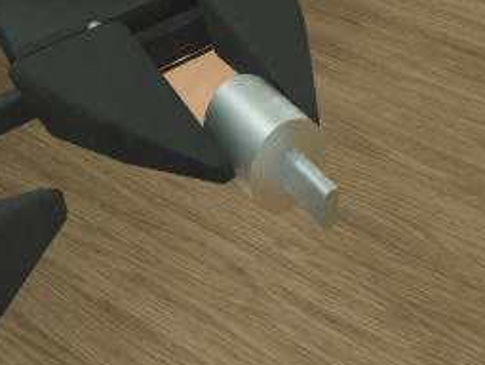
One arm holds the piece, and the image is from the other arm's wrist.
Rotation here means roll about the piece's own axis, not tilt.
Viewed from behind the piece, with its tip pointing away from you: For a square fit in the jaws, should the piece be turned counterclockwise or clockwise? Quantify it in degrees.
clockwise, 16°
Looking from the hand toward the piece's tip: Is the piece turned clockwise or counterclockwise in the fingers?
counterclockwise
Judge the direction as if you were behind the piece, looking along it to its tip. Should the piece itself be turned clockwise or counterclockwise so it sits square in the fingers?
clockwise
